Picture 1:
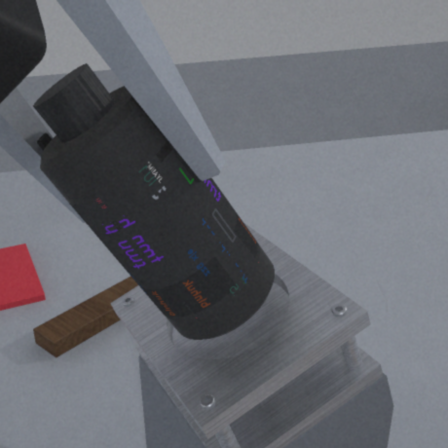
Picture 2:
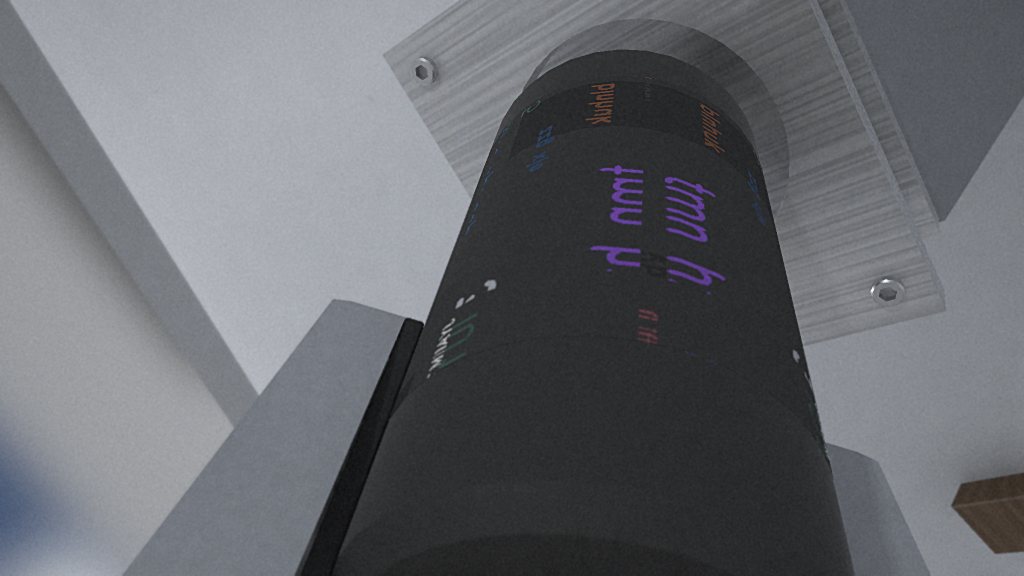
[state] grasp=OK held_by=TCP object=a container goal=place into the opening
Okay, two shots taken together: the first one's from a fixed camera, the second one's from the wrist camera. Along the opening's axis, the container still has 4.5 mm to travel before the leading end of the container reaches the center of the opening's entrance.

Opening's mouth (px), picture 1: (226, 309)
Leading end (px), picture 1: (226, 299)
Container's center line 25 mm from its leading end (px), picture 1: (182, 242)
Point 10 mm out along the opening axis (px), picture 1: (216, 287)
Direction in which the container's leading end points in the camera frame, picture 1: [0.57, 0.72, 0.39]
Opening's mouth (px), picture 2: (640, 165)
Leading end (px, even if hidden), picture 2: (621, 172)
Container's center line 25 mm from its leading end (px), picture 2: (613, 277)
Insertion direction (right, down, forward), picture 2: [0.40, -0.50, 0.77]
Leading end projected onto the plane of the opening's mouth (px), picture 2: (630, 160)
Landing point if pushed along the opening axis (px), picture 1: (230, 309)

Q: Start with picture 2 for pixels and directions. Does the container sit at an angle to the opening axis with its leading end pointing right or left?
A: Left

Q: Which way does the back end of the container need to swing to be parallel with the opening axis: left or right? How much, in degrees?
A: 15° left

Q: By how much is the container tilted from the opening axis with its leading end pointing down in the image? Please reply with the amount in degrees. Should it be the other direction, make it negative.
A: -5

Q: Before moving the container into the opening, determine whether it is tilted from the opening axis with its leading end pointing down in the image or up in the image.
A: Up

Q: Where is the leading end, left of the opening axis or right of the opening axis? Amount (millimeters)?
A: 2 mm left

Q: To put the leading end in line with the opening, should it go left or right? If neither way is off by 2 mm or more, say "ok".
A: ok

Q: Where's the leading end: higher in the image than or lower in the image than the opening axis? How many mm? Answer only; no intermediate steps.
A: 0 mm

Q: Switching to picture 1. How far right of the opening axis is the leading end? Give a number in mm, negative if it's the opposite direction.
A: 1

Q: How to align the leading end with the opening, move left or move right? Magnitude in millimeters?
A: 1 mm left

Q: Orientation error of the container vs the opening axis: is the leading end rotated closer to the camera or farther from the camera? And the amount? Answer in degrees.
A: 9° closer

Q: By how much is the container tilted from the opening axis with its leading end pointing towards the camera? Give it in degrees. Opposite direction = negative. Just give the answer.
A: 9
